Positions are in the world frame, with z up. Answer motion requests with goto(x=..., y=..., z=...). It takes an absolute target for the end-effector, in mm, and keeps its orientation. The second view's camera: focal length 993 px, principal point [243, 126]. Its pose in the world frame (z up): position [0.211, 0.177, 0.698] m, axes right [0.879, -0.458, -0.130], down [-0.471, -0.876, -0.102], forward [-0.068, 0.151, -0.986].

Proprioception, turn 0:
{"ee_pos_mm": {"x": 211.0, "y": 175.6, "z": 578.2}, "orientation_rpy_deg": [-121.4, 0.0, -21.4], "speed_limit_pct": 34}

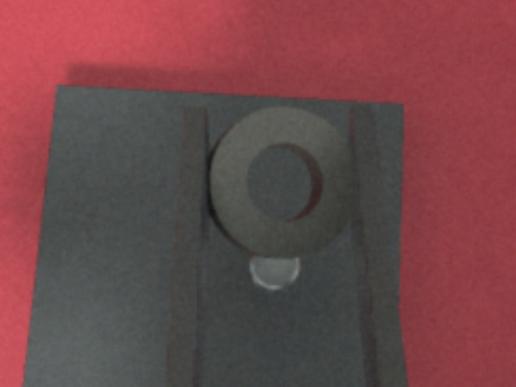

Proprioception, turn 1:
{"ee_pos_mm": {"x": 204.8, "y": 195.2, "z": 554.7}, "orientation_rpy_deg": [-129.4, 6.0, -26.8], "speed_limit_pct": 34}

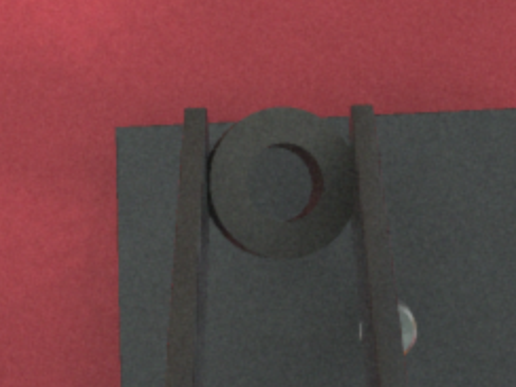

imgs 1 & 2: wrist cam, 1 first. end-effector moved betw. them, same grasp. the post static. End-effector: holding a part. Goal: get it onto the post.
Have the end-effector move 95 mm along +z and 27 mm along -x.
goto(x=177.8, y=195.2, z=649.7)
